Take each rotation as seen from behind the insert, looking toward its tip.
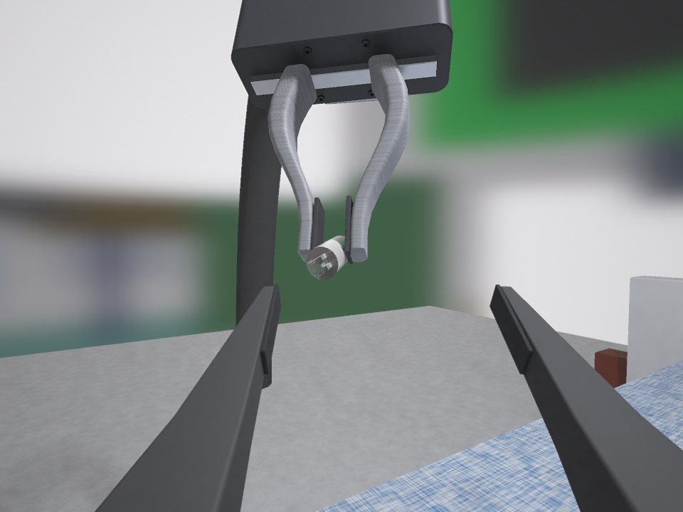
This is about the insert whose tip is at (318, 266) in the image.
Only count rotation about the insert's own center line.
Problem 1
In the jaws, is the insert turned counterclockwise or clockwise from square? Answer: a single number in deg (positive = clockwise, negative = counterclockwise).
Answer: +28
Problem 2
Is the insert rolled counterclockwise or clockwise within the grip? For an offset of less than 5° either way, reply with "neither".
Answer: clockwise
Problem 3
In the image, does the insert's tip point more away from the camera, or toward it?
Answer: toward
